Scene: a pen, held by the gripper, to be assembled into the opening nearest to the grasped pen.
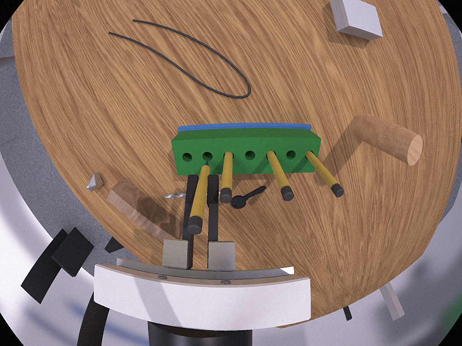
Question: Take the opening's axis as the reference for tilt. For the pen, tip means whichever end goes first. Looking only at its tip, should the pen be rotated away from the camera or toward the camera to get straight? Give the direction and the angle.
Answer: Toward the camera, 4.7°
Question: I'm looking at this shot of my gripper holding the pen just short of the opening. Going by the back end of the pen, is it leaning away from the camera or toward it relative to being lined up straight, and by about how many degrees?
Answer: Toward the camera, 4.7°
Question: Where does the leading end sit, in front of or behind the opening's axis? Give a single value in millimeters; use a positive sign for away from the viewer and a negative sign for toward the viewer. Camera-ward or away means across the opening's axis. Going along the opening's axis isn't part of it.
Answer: 4.5
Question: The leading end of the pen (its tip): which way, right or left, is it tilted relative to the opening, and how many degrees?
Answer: Left, 2.0°
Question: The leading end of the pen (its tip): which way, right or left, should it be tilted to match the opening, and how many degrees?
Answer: Right, 2.0°
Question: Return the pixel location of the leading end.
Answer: [207, 161]
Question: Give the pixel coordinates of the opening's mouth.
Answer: [207, 156]
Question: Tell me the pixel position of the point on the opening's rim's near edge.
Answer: [208, 152]
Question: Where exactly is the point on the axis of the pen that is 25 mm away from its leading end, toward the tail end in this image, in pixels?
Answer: [204, 173]
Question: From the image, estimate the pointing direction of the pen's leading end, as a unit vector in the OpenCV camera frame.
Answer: [-0.04, -0.46, 0.89]
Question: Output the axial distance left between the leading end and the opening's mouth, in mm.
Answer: 1.2
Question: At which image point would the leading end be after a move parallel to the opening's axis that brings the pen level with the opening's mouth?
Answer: [207, 161]
